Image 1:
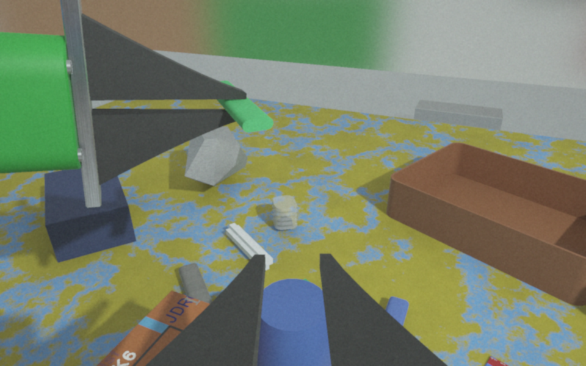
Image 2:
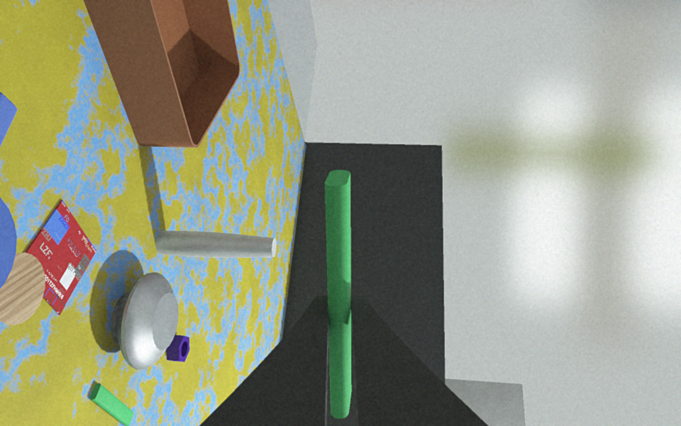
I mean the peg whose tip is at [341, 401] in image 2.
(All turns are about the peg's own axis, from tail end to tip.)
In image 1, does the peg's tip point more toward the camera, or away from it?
Toward

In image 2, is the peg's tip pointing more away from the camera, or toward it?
Away

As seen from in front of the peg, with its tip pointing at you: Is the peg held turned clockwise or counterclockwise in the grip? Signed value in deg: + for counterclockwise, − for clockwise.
7

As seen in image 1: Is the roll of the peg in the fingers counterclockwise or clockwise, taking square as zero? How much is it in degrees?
Counterclockwise, 7°
